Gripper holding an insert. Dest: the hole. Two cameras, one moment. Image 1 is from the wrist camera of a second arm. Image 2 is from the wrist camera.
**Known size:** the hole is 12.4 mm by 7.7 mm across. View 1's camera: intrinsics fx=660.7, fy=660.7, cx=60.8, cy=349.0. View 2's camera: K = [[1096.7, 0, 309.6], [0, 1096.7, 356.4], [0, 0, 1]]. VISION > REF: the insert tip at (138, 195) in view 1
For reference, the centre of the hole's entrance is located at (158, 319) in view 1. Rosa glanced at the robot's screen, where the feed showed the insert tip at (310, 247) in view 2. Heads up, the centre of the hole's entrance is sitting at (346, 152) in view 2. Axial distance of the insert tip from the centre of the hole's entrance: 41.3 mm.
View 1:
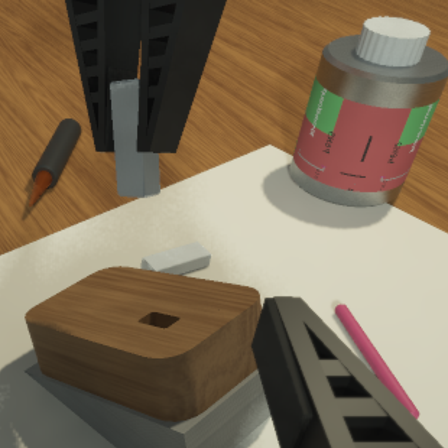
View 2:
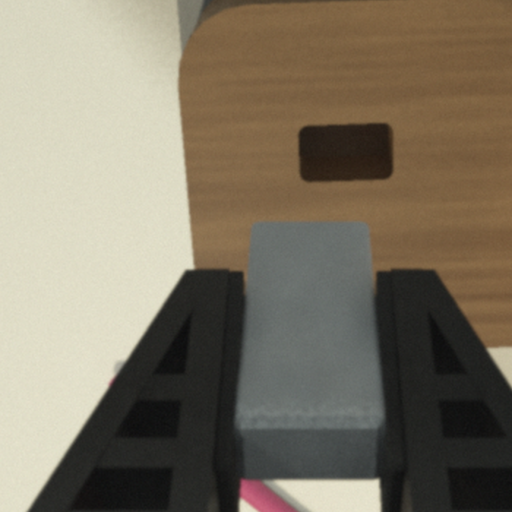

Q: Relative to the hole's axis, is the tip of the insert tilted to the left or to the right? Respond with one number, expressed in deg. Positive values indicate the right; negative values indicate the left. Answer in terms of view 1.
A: -8
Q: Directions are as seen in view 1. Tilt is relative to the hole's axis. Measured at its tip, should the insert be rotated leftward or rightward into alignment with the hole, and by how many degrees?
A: Rightward, 8°
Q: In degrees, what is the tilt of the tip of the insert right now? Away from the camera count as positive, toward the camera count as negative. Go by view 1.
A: -7°
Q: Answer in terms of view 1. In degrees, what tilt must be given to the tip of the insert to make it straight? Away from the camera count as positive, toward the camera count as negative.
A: +7°
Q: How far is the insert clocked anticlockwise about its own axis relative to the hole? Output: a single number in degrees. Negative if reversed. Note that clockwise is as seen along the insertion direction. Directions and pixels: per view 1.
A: -2
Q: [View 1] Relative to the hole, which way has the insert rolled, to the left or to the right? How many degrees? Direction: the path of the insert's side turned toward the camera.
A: left, 2 deg
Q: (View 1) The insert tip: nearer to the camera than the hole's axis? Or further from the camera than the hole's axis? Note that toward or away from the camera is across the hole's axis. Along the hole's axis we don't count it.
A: nearer
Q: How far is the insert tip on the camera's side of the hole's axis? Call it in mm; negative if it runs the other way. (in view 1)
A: 5.3
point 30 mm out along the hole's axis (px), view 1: (140, 229)
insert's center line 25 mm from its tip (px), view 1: (133, 99)
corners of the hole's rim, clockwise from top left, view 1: (136, 321), (152, 311), (182, 317), (165, 329)
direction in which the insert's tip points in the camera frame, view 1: [0.10, 0.93, 0.36]
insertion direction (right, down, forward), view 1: [0.24, 0.86, 0.45]
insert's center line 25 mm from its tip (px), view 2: (310, 412)
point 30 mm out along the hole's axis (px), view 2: (355, 231)
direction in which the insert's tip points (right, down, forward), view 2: [0.00, -0.60, 0.80]
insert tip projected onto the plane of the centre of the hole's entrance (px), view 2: (308, 134)
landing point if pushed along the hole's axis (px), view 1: (164, 326)
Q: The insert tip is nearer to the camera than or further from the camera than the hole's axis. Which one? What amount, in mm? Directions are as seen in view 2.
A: nearer, 2.8 mm
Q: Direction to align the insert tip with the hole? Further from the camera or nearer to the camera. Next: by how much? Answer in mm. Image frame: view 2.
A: further, 2.8 mm
